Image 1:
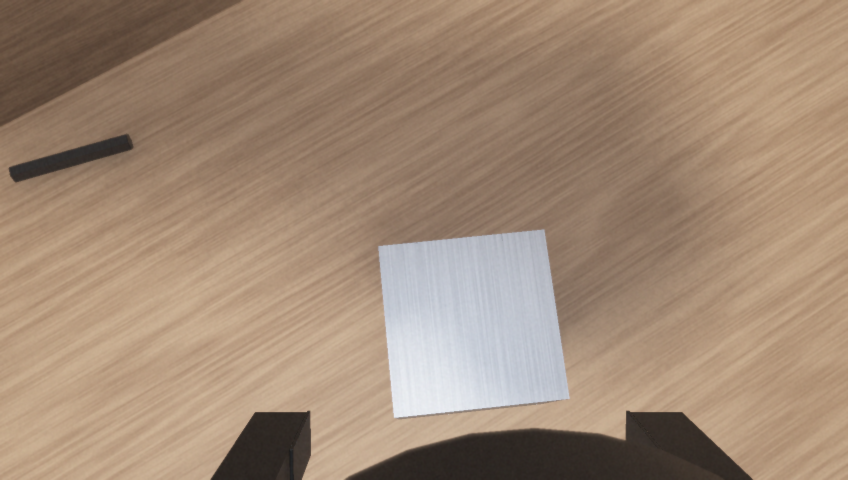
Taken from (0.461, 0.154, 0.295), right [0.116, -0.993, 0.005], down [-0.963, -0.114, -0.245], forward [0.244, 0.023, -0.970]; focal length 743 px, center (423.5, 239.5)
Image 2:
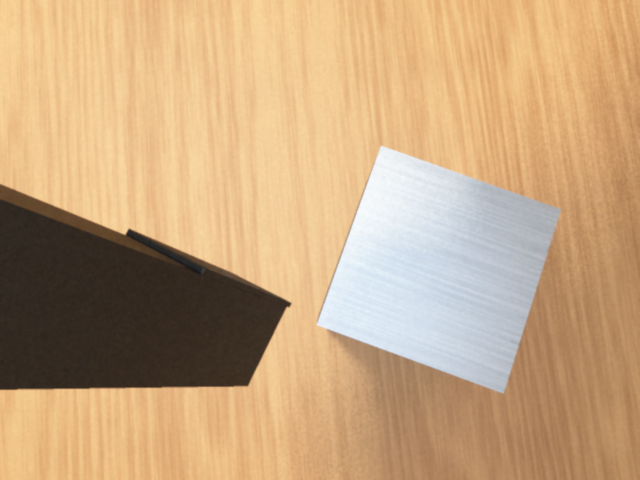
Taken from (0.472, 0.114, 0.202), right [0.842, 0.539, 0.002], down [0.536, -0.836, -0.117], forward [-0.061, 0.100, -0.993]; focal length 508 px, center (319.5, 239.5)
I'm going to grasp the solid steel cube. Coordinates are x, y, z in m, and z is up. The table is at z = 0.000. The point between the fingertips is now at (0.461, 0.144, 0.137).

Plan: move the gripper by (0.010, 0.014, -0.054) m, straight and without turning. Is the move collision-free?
Yes.
